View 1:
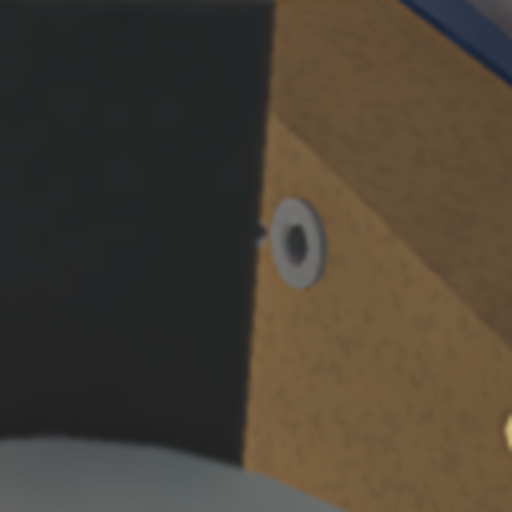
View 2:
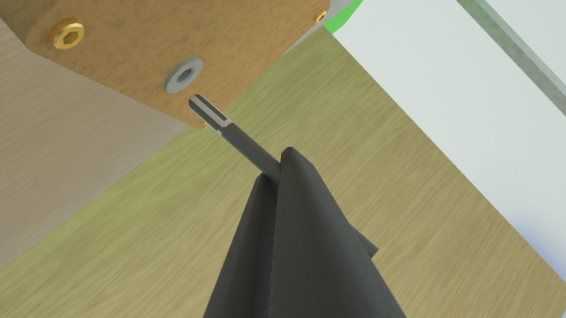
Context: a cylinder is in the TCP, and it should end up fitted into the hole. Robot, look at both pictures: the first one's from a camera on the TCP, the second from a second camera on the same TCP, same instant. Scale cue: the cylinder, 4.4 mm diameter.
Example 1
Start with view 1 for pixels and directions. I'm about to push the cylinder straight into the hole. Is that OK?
No. Swing the cylinder's tail end 9.5 degrees up in the image and 2.2 degrees away from the camera, pivoting on its tip. Move the cylinder 2.3 mm down in the image and 0.9 mm away from the camera. Then slide it straight in.
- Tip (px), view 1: (263, 228)
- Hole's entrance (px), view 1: (294, 243)
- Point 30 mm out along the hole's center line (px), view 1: (77, 270)
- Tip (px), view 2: (191, 97)
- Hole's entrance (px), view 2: (185, 76)
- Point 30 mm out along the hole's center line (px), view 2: (266, 165)
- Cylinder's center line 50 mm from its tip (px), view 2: (346, 233)
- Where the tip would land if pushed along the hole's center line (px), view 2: (178, 84)
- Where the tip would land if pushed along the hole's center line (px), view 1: (296, 225)
